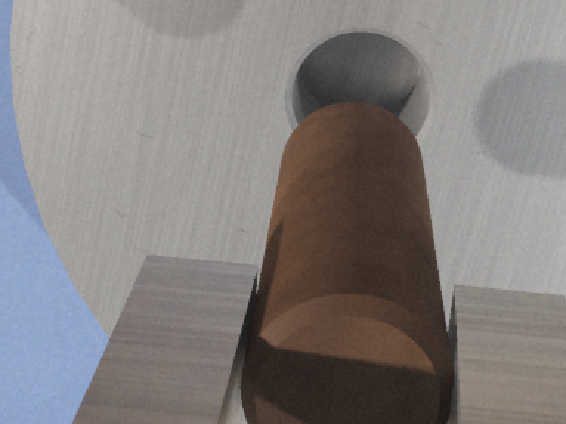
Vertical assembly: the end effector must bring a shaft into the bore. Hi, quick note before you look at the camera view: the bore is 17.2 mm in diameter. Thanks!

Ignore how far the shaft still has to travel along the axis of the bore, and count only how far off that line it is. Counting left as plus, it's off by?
1.0 mm
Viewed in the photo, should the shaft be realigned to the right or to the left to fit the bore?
Right
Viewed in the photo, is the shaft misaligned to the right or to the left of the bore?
Left
